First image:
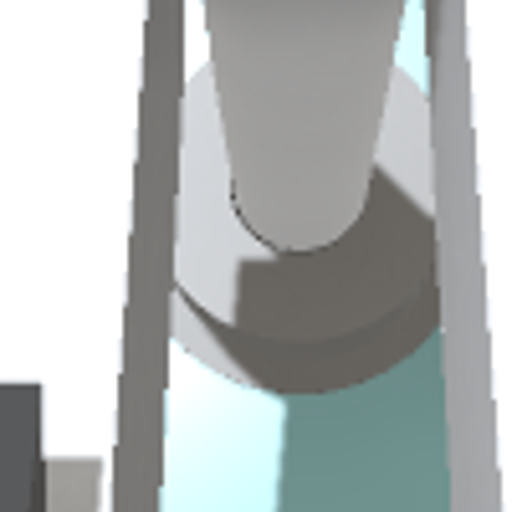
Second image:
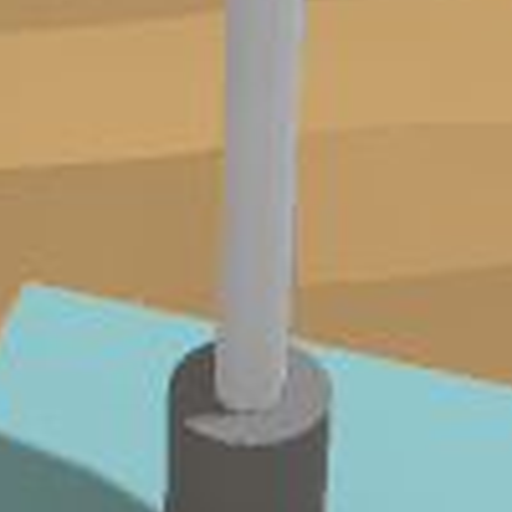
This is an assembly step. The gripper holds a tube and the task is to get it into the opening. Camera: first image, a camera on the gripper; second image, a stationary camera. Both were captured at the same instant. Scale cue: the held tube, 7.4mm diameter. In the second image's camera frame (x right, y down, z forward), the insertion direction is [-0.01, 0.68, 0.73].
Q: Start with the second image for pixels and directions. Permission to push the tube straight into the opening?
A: Yes. It's lined up and straight, so slide it straight in.
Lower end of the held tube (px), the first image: (300,182)
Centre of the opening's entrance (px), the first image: (298,184)
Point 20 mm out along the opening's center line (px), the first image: (298,149)
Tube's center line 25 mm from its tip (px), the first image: (301,139)
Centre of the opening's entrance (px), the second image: (249,389)
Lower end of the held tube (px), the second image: (249,389)
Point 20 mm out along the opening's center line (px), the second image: (255,241)
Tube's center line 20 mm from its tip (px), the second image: (255,240)
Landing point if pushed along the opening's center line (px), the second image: (249,390)
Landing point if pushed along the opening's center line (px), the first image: (300,183)
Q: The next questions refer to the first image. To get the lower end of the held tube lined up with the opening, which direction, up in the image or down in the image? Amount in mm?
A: 0 mm
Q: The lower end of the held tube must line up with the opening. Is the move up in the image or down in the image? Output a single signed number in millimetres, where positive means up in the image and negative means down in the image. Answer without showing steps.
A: 0
